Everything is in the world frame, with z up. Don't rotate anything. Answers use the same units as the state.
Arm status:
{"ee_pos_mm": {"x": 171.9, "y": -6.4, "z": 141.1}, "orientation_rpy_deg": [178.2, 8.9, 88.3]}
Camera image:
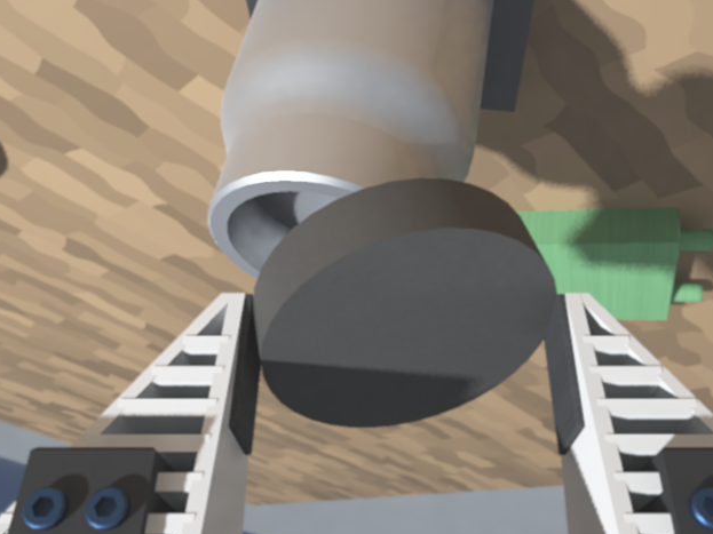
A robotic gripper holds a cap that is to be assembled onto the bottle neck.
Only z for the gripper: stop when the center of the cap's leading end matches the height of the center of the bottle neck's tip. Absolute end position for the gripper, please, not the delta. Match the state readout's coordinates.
{"x": 171.9, "y": -6.4, "z": 129.8}
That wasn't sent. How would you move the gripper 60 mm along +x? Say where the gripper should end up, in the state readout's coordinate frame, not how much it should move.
{"x": 231.9, "y": -6.4, "z": 141.1}
